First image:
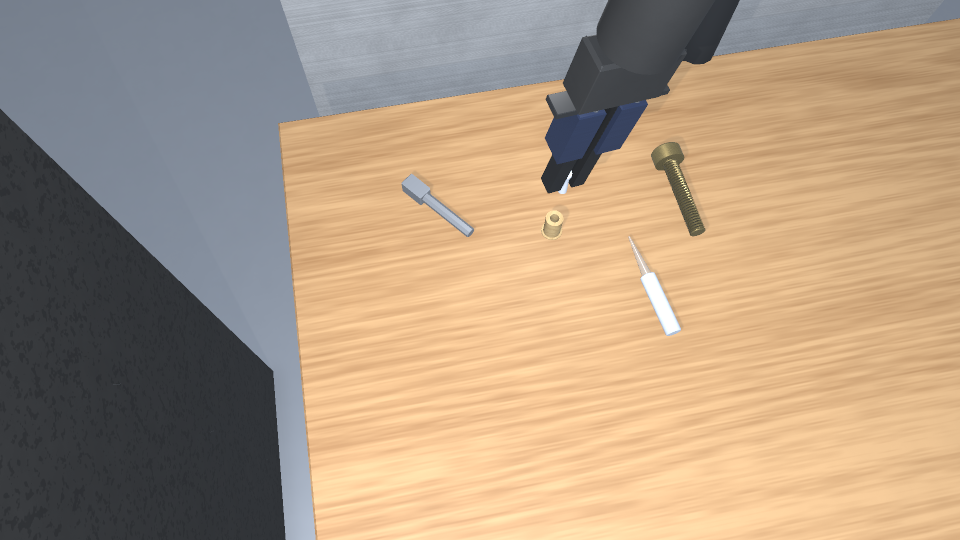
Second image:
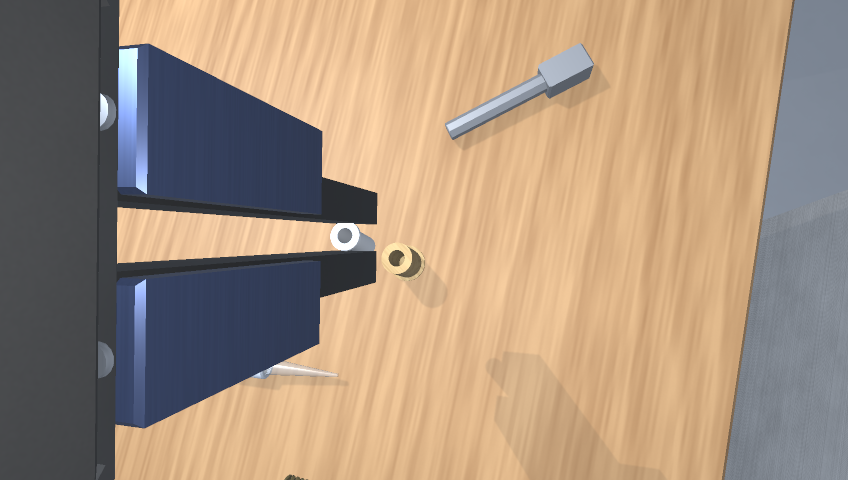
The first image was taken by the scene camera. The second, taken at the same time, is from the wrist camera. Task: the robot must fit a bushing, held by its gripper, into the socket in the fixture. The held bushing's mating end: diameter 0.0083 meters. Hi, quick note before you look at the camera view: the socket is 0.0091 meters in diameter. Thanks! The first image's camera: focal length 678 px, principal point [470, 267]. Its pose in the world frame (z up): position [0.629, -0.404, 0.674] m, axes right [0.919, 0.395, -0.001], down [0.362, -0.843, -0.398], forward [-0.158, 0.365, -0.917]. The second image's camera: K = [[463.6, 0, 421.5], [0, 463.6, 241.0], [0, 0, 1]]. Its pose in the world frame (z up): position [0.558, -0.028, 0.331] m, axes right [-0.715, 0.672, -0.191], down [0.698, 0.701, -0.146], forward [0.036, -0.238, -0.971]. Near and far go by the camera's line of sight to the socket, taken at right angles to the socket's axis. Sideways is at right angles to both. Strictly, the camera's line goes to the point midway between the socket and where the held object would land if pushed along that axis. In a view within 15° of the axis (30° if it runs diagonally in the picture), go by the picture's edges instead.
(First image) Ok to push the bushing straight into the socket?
Not yet. Move the bushing 0.6 mm to the left. Then guide it straight in.
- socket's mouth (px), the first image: [554, 218]
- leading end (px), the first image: [562, 190]
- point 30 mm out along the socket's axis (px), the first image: [558, 203]
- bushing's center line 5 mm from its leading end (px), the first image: [562, 187]
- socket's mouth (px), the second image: [396, 258]
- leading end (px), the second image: [365, 246]
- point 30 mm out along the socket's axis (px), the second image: [381, 251]
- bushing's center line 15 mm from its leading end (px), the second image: [355, 240]
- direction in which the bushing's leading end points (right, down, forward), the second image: [0.17, 0.15, 0.97]
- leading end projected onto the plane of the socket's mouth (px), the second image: [396, 259]
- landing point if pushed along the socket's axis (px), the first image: [555, 217]
